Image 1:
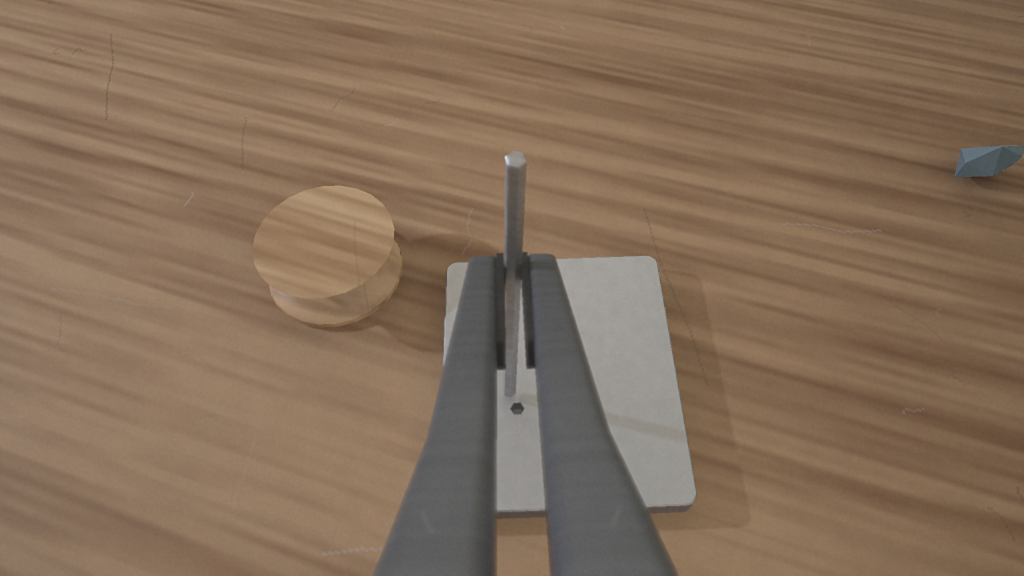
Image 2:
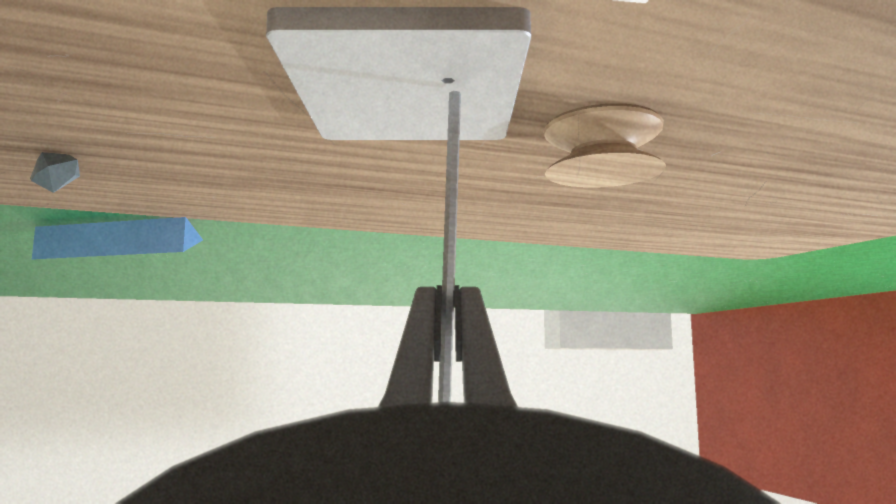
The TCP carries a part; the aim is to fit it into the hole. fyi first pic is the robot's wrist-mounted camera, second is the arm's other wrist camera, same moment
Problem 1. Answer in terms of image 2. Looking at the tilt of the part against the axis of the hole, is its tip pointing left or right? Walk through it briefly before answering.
Tip at (455, 92)
50 mm back along its center line: (448, 290)
If it were straight, that would be at (455, 291)
The difference has a component of 7.2 px left
At about 4.22 px/mm, that's 7.2 / 4.22 = 1.7 mm
Its tail end leans asin(1.7 / 50) = 2° that way, so its tip points right
Final answer: Right
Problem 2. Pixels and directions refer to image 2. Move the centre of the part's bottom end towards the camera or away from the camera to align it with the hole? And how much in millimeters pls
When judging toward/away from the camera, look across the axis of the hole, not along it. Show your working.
Image 2: tip at (455, 92), hole at (448, 80)
Image 1: tip at (509, 391), hole at (517, 408)
Let g be the gap along the axis, d the offset away from image 2's camera, and s the offset to the right in image 2
s ≈ 1.7 mm
In image 2 it looks 3.0 mm out along the axis: 0.91 g + 0.42 d = 3.0
In image 1 it looks 4.0 mm out along the axis: 0.4 g + 0.92 d - 0.01 s = 4.0
Solving: g = 1.6 mm, d = 3.7 mm
Final answer: Towards, 3.7 mm
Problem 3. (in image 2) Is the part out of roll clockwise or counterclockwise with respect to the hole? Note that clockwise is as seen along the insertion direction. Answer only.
Clockwise
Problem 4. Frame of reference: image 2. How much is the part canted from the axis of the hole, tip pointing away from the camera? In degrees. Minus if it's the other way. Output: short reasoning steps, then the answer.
If it were straight, the part would be seen about 66° from end-on
It's seen about 65° from end-on
Its tail end leans 66 - 65 = 1° towards the camera, so its tip points away from the camera
Final answer: 1
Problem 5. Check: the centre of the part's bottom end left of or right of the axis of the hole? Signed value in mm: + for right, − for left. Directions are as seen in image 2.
1.7
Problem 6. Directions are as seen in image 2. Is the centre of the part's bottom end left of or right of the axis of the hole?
Right
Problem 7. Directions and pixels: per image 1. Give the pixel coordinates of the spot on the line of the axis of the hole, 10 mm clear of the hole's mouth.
(516, 390)
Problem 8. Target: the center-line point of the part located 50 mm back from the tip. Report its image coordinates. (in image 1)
(512, 279)
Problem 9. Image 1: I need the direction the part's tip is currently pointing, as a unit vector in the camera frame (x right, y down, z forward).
[-0.02, 0.53, 0.85]
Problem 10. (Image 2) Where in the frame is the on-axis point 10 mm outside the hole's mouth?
(448, 119)
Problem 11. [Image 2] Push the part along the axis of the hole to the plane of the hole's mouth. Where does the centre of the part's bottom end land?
(455, 86)
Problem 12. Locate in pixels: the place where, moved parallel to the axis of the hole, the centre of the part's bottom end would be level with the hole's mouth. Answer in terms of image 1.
(509, 394)
